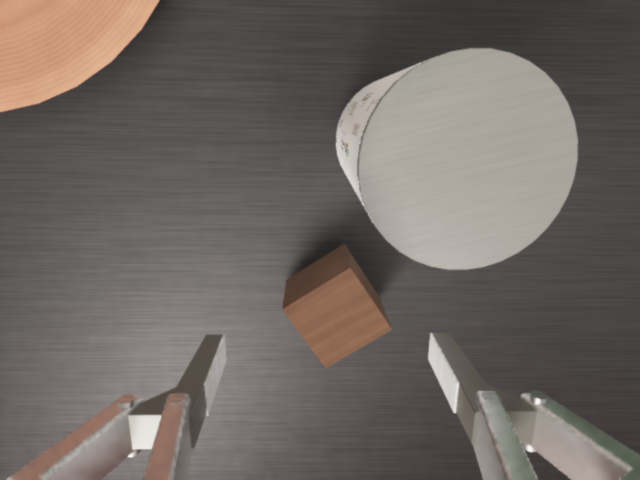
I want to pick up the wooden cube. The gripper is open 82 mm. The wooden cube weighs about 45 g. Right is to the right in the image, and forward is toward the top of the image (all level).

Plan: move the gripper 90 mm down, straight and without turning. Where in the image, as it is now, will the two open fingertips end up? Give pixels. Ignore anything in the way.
[252, 270] and [390, 269]

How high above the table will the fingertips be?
6 mm

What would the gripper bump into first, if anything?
Nothing

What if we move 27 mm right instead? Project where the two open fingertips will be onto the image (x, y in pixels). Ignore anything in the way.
[294, 346] and [496, 345]

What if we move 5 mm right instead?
[238, 347] and [441, 346]
